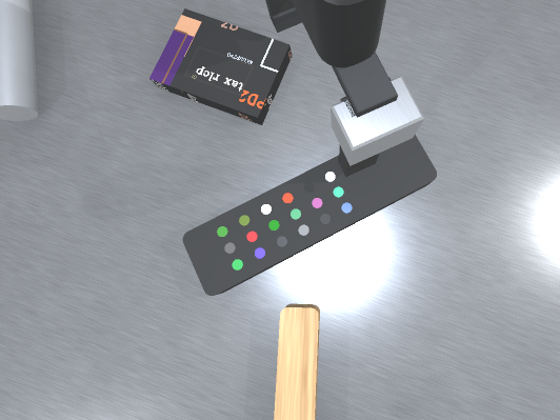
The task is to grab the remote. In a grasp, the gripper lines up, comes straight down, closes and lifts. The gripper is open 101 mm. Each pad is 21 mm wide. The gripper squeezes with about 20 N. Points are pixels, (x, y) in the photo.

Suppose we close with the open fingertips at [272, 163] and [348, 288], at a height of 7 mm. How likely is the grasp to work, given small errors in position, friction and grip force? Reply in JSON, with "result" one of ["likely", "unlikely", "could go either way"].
{"result": "likely"}
